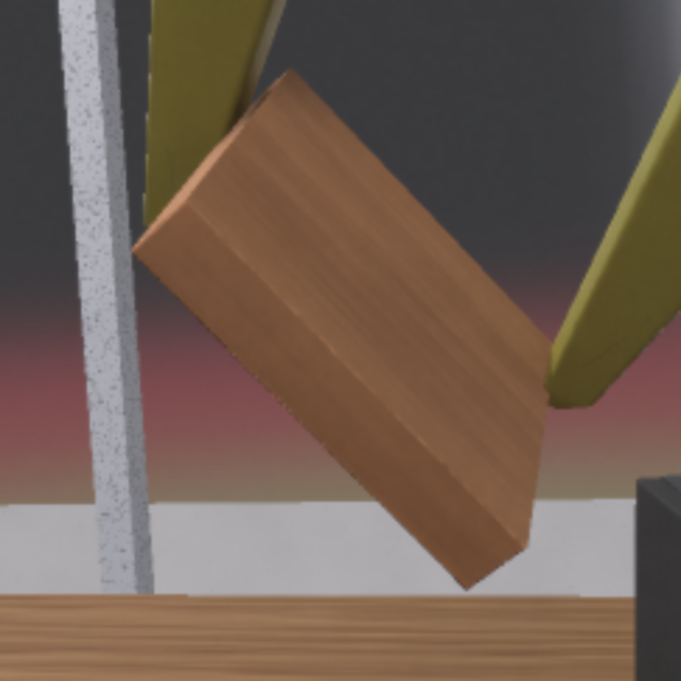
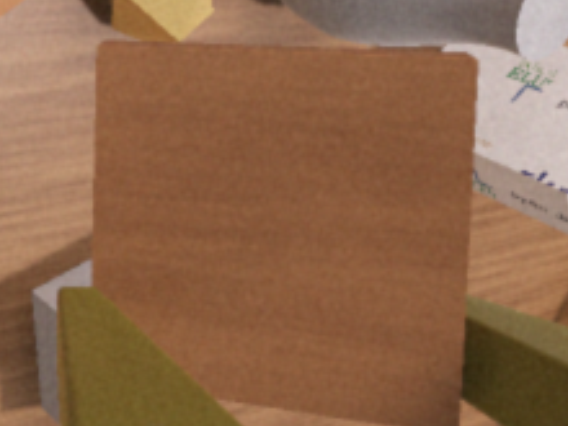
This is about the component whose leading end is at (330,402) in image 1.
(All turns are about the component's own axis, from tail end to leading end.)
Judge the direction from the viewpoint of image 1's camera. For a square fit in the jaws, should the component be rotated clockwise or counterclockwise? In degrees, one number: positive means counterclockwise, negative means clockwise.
26
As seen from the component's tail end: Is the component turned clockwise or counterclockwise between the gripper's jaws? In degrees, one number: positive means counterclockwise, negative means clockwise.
26
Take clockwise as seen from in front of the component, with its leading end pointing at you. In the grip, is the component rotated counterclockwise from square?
No
